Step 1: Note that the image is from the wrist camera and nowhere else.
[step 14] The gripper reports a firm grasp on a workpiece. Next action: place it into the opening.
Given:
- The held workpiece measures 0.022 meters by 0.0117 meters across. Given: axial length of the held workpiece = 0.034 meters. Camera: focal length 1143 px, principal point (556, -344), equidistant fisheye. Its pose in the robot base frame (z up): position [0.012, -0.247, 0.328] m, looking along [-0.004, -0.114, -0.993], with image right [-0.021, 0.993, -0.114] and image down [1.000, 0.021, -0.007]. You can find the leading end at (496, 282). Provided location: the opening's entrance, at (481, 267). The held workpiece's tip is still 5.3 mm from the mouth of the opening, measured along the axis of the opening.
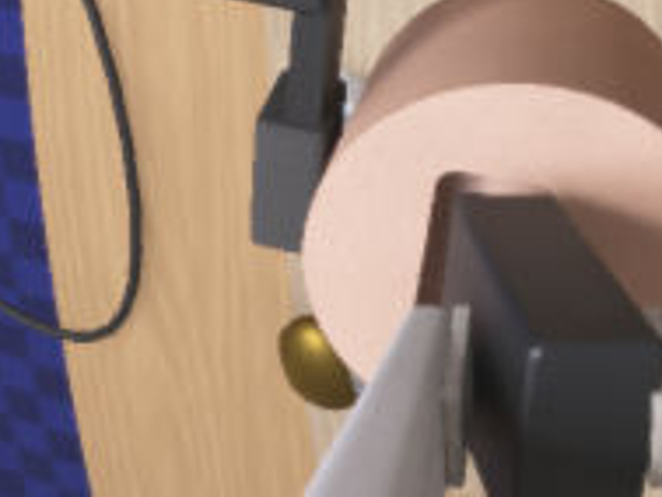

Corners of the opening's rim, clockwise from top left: (437, 167), (559, 188), (522, 357), (408, 337)
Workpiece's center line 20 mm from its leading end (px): (542, 371)
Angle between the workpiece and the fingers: 15.7°
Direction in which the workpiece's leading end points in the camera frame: [-0.26, 0.08, 0.96]
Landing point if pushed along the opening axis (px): (498, 259)
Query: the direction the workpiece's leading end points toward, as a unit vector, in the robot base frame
[0.08, -0.37, -0.93]
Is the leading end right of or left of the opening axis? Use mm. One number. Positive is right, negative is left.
2
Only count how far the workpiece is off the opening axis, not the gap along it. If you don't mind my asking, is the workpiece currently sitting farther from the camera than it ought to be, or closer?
closer
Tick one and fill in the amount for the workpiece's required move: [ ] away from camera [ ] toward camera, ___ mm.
Away from camera, 1 mm
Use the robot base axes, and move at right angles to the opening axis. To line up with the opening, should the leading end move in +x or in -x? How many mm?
+x, 1 mm
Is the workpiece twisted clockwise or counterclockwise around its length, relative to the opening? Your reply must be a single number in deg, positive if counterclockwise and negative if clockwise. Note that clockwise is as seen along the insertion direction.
3.0
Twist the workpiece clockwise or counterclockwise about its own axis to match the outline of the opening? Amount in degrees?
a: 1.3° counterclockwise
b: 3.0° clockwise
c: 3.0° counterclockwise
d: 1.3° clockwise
b
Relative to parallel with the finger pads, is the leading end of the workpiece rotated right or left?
Left
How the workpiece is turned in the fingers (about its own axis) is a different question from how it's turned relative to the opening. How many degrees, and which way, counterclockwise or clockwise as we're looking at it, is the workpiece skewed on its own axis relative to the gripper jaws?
6.7 degrees clockwise
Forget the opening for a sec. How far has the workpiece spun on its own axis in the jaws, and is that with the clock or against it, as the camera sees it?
6.7 degrees with the clock
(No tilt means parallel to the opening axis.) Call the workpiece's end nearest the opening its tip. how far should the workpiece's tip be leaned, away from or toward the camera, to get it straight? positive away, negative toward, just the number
-6.3°
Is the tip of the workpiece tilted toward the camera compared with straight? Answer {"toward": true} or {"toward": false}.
{"toward": false}
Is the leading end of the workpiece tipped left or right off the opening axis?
Left
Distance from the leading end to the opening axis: 2 mm
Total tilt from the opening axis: 15.7°
